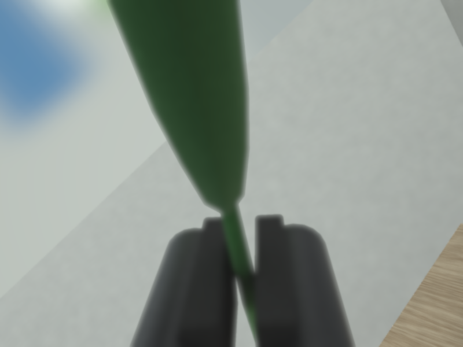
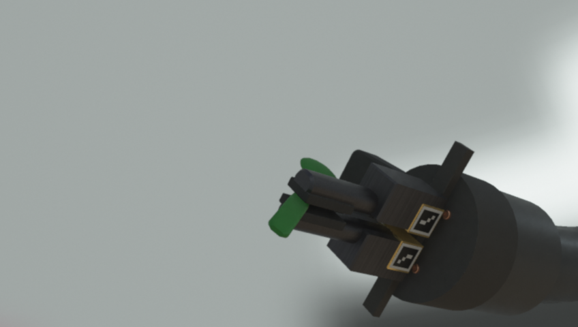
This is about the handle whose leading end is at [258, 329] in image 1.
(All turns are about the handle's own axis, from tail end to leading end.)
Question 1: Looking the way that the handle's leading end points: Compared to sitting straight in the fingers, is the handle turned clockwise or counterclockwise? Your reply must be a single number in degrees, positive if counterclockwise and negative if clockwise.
11

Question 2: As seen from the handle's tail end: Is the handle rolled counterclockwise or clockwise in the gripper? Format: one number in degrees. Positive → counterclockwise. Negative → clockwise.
11
